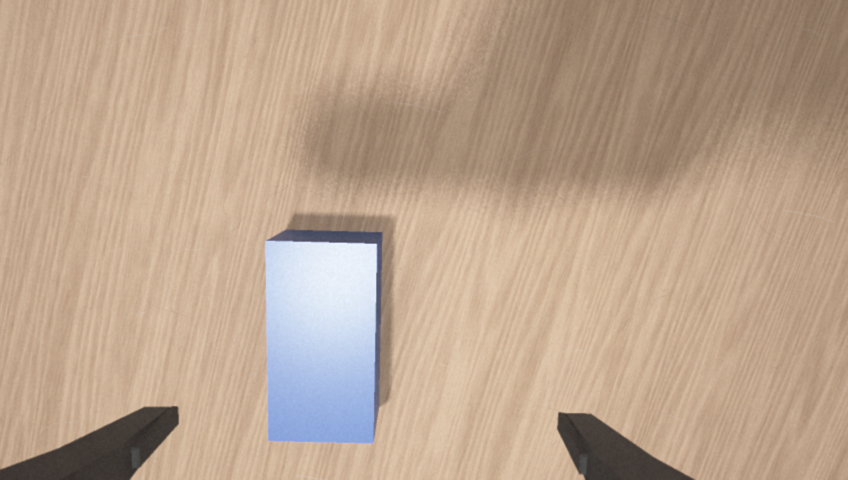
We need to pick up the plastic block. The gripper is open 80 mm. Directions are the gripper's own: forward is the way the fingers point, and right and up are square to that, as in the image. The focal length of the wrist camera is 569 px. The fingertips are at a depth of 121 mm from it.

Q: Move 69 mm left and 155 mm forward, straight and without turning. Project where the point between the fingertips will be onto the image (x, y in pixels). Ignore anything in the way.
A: [253, 267]

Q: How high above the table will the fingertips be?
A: 12 mm

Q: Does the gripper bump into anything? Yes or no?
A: Yes
